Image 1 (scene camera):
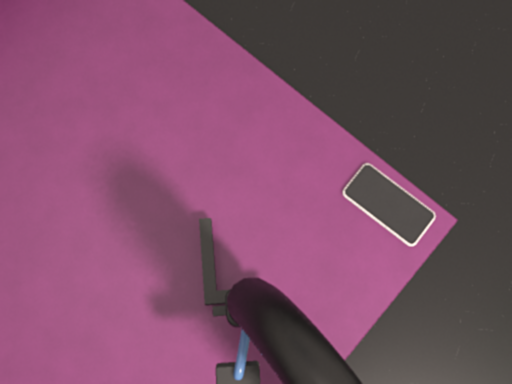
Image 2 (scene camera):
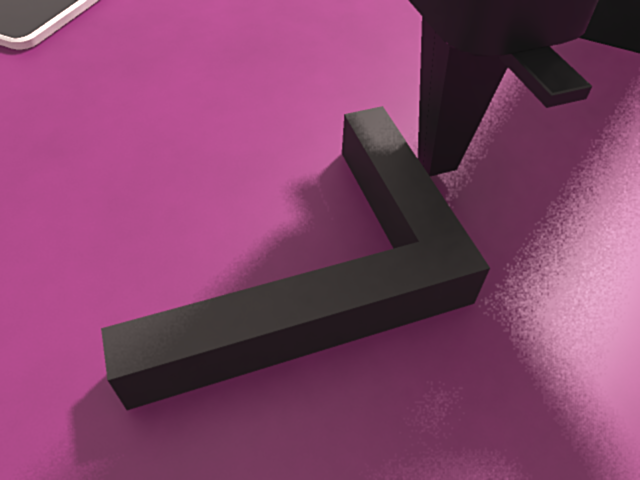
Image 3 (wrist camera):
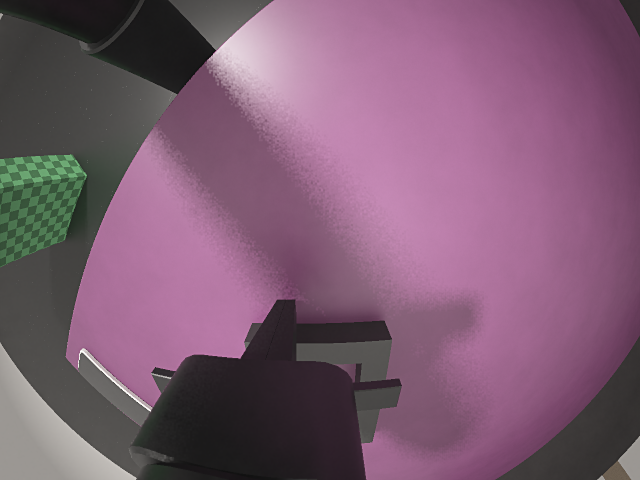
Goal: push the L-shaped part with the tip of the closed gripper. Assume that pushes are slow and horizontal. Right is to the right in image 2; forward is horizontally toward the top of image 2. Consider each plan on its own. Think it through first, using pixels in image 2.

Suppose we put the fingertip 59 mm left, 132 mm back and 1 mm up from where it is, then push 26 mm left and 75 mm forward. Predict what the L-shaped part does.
Center of mass: (342, 261)
Path: (322, 418) to (262, 251)
Looking along the push, its line passes 30 mm left of the center of mass.
Pushing on the left turns it clockwise.
Answer: It slides, and turns clockwise by about 30° (seen from above).

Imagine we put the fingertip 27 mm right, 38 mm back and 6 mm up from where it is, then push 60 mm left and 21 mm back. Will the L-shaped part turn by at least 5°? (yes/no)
Center of mass: (342, 261)
Path: (507, 215) to (381, 249)
Looking along the push, its line passes 1 mm right of the center of mass.
That leaves almost no lever to turn it.
Answer: no
